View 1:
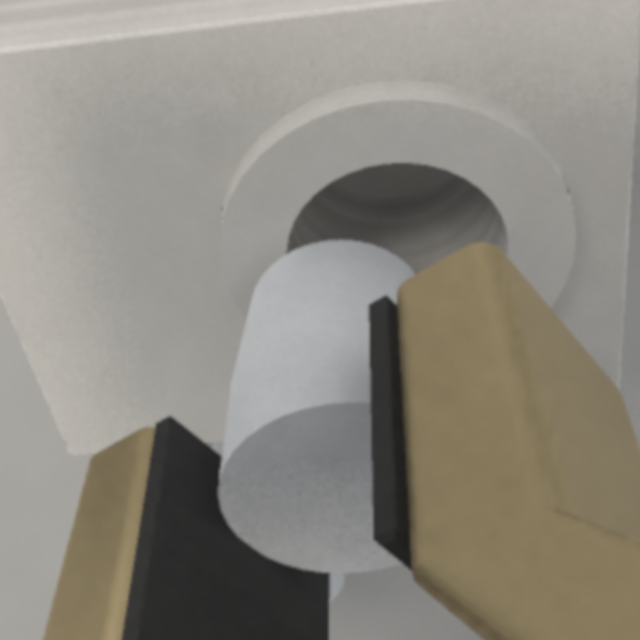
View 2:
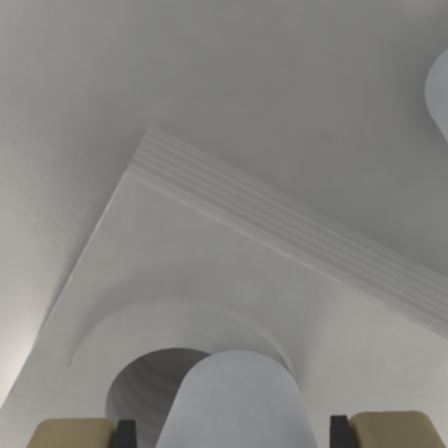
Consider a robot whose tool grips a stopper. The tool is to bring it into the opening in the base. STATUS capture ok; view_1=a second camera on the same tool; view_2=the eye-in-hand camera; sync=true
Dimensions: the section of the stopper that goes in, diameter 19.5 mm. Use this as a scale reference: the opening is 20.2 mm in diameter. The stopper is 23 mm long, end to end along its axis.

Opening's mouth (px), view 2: (179, 413)
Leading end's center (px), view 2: (239, 404)
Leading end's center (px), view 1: (338, 310)
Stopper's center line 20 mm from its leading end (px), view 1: (346, 468)
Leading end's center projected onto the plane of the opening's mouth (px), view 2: (239, 402)
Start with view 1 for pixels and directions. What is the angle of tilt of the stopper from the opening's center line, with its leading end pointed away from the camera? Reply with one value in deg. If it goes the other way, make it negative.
1
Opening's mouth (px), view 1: (397, 255)
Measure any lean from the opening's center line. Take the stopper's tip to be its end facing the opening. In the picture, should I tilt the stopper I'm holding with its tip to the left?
No
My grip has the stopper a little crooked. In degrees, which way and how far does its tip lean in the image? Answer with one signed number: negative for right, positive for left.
2°
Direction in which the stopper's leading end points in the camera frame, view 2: [0.05, -0.26, 0.96]
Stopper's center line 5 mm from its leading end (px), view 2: (238, 430)
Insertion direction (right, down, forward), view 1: [-0.01, -0.70, 0.72]
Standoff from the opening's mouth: 0.4 mm
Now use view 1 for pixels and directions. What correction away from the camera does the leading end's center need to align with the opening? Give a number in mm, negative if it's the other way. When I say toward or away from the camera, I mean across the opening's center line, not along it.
-5.9
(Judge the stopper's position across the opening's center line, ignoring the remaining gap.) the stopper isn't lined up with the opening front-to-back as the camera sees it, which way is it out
back, away from the camera
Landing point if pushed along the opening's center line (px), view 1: (338, 307)
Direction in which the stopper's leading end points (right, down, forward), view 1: [-0.04, -0.68, 0.73]
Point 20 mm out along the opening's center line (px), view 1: (408, 415)
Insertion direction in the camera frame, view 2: [0.02, -0.26, 0.97]
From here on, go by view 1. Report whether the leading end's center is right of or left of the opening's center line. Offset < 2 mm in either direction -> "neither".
Left
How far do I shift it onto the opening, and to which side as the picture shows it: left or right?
5.7 mm to the right
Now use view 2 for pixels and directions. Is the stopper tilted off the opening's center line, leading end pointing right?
Yes
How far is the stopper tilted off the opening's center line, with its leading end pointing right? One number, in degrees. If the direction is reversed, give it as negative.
2
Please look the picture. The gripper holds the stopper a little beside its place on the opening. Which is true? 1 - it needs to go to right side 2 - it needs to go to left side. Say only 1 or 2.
2
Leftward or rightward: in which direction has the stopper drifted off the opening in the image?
Rightward
